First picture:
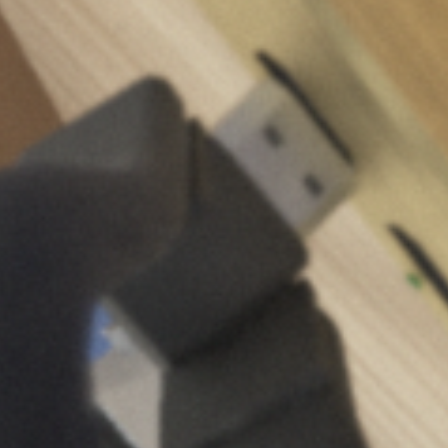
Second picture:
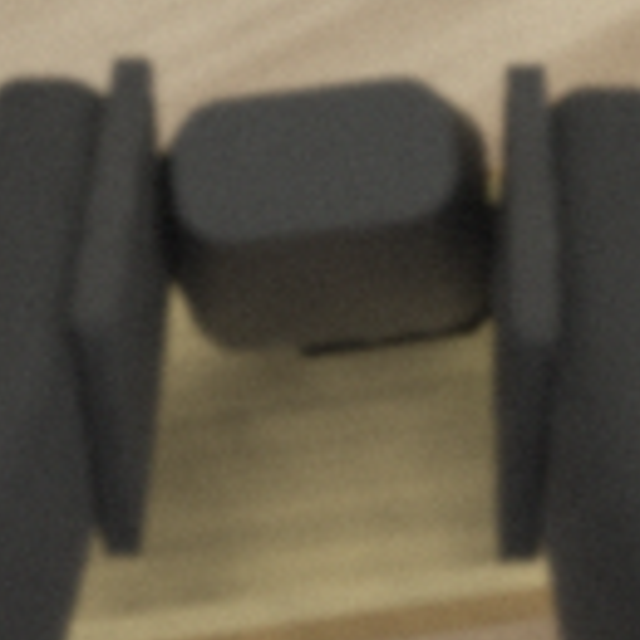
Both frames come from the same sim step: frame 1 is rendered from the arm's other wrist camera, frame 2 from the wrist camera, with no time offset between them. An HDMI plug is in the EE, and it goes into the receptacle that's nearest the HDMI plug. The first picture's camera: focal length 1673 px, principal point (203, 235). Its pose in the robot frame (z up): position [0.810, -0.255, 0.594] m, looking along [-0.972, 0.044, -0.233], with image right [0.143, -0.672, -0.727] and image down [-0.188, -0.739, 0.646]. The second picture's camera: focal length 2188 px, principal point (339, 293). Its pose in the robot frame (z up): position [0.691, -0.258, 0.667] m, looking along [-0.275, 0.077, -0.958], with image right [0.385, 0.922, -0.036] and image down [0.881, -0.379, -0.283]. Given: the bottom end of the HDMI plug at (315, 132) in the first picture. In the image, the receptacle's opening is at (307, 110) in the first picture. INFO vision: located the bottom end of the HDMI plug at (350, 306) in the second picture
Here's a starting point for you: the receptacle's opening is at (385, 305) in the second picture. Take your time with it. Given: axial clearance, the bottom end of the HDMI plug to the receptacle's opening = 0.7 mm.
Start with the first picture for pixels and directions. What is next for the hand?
Shift the HDMI plug 2.1 mm toward the top of the picture. Then push it straight in.
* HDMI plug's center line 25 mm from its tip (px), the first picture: (130, 310)
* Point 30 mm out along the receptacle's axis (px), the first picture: (75, 317)
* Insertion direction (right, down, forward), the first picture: [0.73, -0.65, 0.23]
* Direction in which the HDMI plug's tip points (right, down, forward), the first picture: [0.70, -0.67, 0.22]
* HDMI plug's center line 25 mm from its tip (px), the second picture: (315, 166)
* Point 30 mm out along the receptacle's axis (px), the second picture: (375, 127)
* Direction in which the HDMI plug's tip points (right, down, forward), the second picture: [0.07, 0.28, 0.96]
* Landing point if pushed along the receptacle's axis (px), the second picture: (350, 309)
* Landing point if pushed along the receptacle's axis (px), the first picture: (320, 127)
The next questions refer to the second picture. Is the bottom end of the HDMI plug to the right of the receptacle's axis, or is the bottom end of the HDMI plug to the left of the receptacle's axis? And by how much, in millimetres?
Left, 2.1 mm
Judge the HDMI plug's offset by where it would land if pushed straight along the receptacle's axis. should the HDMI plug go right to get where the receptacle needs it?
yes
